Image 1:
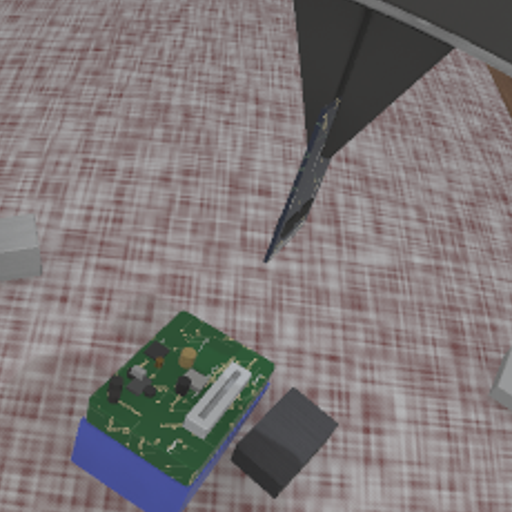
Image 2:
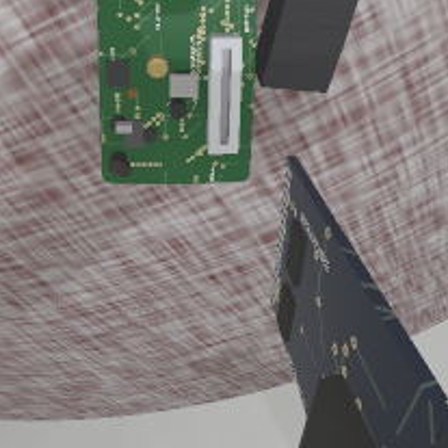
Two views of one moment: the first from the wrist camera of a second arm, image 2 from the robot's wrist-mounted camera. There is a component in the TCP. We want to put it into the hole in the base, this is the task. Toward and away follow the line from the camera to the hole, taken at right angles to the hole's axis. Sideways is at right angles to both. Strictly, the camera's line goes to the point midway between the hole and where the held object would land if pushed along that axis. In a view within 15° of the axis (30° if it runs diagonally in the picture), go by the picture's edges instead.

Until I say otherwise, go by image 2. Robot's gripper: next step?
It's lined up and straight, so push it straight in.
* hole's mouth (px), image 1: (220, 393)
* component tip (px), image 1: (284, 242)
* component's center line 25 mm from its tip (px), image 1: (308, 184)
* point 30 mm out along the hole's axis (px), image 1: (240, 346)
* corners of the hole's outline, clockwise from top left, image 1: (236, 369), (242, 373), (204, 419), (197, 415)
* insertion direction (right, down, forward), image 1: [-0.21, 0.68, 0.71]
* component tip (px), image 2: (282, 233)
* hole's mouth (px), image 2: (225, 98)
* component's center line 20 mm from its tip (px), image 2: (310, 300)
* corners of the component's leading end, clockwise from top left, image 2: (286, 155), (295, 154), (277, 297), (270, 297)
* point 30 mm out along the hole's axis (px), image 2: (239, 131)
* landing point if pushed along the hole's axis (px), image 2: (226, 97)
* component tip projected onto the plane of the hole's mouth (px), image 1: (221, 393)
